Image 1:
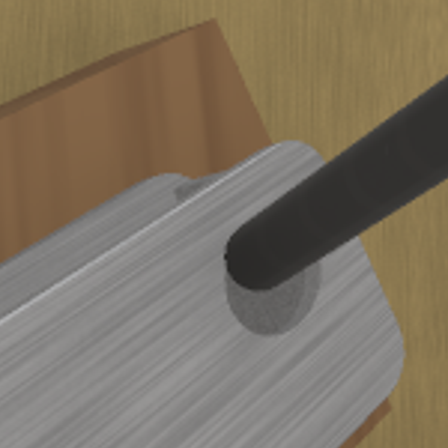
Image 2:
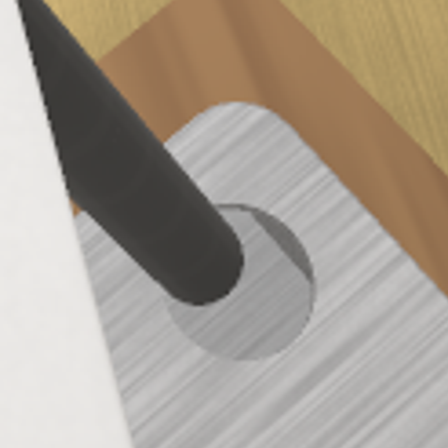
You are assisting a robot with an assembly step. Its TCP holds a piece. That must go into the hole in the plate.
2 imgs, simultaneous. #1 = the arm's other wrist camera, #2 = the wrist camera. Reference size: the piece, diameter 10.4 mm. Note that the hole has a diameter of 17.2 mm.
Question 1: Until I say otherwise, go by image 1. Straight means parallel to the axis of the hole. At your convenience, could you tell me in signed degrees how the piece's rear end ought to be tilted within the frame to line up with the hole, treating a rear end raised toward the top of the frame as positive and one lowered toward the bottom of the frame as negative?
-11°
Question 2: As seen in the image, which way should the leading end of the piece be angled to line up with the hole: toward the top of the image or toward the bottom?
top
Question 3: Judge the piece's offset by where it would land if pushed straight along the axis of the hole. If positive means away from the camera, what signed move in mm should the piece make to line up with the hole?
+3.6 mm
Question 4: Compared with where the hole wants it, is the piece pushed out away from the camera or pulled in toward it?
Pulled in
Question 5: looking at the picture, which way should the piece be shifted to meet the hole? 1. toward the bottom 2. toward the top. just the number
1
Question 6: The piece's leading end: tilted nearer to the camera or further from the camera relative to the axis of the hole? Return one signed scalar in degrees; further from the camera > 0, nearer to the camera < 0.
15
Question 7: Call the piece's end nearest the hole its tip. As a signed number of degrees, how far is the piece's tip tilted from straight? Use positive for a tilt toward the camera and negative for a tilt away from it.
-15°
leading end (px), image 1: (260, 255)
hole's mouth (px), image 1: (274, 274)
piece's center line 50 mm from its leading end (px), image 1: (433, 137)
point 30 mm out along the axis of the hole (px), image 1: (423, 244)
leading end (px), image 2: (197, 258)
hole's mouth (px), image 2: (237, 280)
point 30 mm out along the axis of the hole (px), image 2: (259, 232)
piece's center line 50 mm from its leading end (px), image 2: (59, 107)
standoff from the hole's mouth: 1.8 mm
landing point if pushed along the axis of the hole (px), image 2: (197, 261)
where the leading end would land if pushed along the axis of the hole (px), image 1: (252, 256)
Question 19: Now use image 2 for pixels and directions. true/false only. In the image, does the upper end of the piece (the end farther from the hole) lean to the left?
true
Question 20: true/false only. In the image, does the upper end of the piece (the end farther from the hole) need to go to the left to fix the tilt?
false
